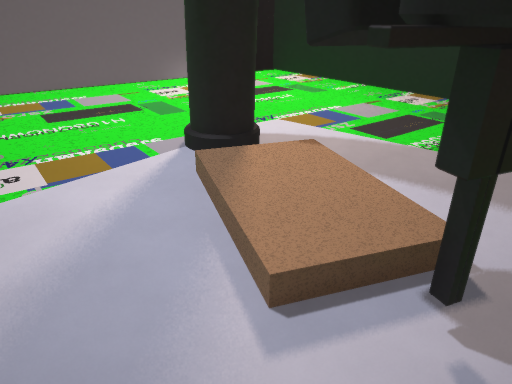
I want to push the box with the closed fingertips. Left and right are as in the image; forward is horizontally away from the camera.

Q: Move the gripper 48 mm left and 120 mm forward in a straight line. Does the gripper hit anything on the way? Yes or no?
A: Yes
